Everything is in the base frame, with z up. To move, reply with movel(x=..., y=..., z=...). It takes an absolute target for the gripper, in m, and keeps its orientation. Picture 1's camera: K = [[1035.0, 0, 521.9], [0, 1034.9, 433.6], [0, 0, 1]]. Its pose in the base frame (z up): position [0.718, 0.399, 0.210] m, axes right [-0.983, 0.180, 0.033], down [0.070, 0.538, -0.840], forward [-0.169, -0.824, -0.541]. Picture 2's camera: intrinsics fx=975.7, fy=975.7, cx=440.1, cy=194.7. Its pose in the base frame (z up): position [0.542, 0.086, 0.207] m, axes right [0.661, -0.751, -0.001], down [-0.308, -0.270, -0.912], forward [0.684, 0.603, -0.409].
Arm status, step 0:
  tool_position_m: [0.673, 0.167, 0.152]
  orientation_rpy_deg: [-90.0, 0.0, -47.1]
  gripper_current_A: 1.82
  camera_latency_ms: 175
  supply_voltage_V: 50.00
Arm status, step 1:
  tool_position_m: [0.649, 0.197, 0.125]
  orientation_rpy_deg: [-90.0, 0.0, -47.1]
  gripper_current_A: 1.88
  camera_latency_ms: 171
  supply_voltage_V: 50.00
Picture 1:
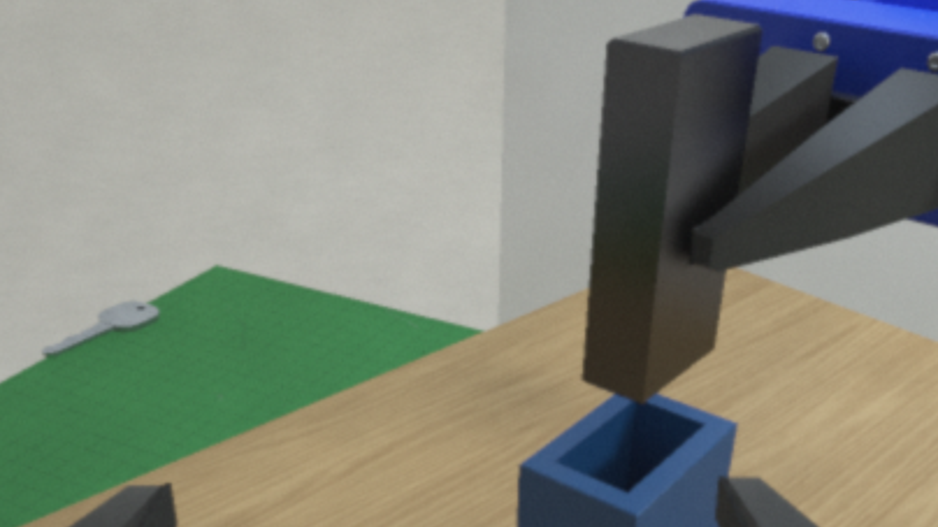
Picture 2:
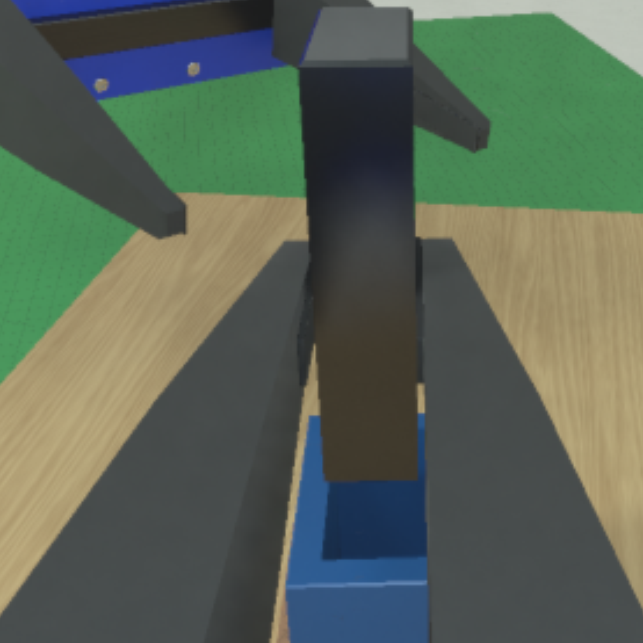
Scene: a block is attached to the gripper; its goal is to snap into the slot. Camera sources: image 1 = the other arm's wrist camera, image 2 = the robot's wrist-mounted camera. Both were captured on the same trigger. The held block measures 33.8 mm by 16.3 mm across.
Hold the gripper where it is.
movel(x=0.649, y=0.197, z=0.125)
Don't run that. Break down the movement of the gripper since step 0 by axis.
[-0.024, 0.030, -0.027]
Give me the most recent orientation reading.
[-90.0, 0.0, -47.1]
